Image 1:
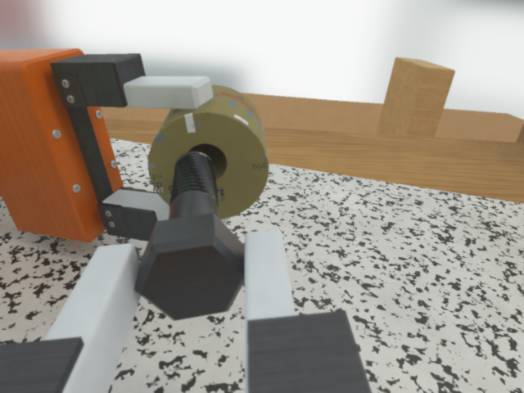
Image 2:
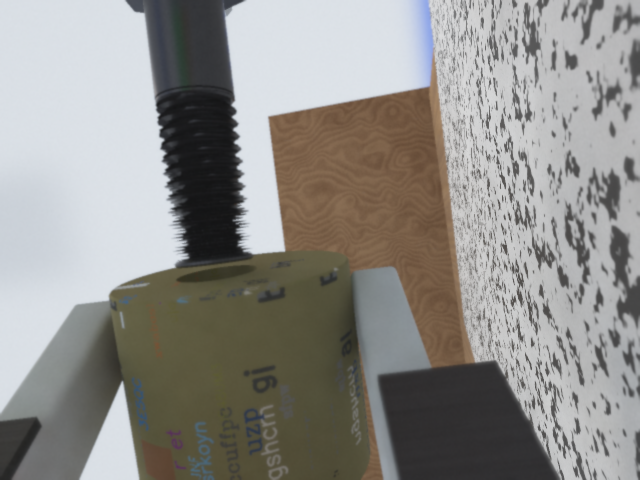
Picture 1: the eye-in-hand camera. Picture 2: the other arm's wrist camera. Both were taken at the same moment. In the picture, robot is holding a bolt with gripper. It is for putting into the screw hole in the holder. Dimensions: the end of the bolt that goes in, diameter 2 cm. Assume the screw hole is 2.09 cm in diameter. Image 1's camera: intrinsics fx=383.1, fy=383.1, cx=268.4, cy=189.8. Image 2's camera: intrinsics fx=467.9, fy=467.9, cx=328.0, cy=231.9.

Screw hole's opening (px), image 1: (206, 163)
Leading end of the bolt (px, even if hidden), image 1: (195, 168)
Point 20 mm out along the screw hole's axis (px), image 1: (202, 181)
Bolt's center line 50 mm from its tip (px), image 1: (194, 224)
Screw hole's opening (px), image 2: (217, 273)
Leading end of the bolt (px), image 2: (215, 263)
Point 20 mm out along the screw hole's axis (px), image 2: (206, 197)
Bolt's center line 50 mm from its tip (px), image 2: (191, 64)
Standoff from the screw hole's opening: 3 mm
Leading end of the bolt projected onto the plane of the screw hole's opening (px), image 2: (217, 276)
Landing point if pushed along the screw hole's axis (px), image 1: (195, 166)

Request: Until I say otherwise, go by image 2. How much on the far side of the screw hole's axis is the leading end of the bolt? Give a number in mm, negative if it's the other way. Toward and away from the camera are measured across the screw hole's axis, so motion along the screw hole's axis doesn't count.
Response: -5

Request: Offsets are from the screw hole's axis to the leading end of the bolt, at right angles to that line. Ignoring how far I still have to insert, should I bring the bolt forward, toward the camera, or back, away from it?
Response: I should bring it back.

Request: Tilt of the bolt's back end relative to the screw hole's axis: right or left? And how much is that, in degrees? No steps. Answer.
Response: Right, 1°

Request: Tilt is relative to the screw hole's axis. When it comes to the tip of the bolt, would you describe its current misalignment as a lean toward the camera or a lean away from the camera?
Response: Toward

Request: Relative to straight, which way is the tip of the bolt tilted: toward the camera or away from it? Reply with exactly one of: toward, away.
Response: toward

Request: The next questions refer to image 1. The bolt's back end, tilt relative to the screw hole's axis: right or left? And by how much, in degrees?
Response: Right, 5°

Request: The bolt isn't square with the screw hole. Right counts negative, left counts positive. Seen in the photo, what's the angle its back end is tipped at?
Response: -5°
